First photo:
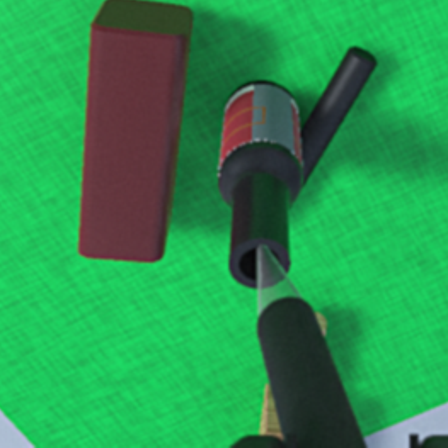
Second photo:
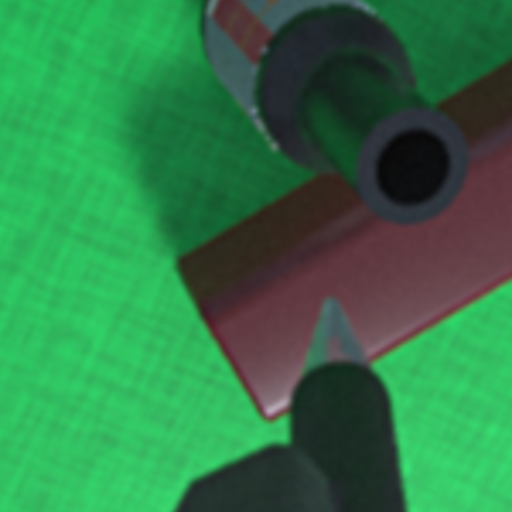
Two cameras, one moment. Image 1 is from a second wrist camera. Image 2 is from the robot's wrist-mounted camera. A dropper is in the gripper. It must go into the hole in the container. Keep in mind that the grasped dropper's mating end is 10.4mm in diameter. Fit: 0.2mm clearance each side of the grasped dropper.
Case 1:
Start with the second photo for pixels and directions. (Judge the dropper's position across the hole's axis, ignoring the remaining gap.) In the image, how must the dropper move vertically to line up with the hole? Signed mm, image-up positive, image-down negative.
+10 mm

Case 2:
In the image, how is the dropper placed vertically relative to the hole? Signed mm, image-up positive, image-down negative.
-10 mm

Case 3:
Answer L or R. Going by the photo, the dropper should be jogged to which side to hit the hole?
R

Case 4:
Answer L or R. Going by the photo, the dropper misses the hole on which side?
L

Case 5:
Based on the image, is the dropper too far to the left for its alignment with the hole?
Yes

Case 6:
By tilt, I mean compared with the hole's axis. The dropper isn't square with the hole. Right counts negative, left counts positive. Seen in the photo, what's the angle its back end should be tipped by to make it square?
-14°
